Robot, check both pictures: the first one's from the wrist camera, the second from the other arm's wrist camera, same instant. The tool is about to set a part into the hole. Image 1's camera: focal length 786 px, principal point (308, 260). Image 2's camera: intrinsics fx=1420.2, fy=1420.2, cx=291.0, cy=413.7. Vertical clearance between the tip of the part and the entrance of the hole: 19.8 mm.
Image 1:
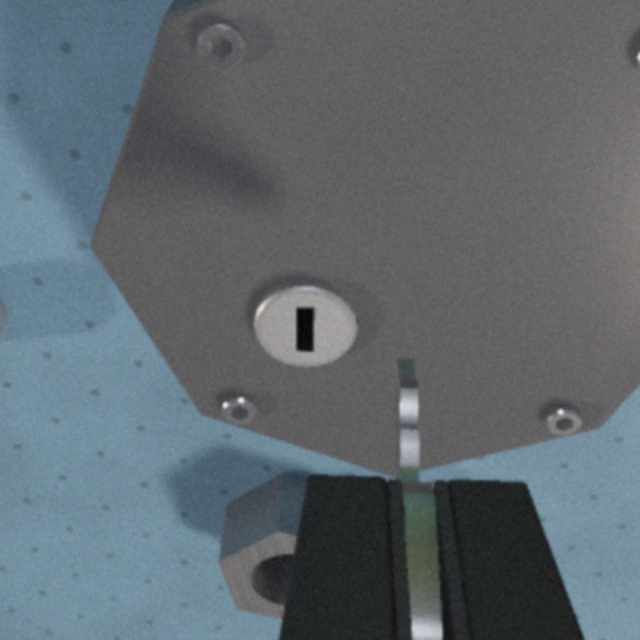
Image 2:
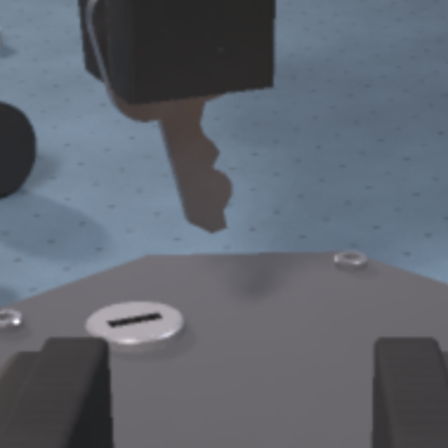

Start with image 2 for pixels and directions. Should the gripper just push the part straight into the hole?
Not yet. Swing the part's back end 12° right and 3° farther from the camera, pivoting on its tip. Shift the part 14 mm left and 10 mm farther from the camera. Then guide it straight in.
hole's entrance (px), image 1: (305, 329)
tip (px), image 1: (405, 364)
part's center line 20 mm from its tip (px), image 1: (409, 501)
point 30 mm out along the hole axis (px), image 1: (296, 471)
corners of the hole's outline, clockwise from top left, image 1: (296, 306), (314, 306), (313, 351), (296, 351)
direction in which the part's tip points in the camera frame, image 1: [0.06, -0.72, 0.69]
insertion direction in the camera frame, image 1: [0.04, -0.56, 0.83]
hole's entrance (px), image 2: (134, 320)
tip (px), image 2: (217, 228)
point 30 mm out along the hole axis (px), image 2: (123, 151)
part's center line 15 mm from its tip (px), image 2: (193, 141)
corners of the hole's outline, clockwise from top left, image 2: (105, 321), (158, 312), (163, 318), (111, 328)
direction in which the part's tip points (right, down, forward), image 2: [0.22, 0.83, 0.51]
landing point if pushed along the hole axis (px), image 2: (221, 341)
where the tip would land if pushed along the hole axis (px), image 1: (396, 280)
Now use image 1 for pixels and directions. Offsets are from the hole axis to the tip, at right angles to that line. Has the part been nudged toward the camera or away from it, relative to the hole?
Toward it
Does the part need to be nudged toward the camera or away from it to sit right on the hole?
Away from it
